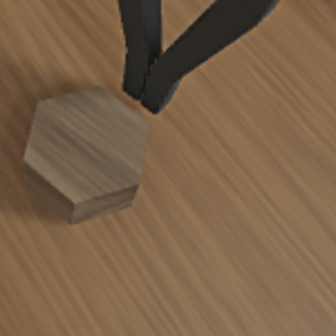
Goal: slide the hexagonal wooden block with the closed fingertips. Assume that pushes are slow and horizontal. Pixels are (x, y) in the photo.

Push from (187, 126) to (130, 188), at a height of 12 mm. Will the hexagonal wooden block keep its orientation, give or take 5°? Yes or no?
No
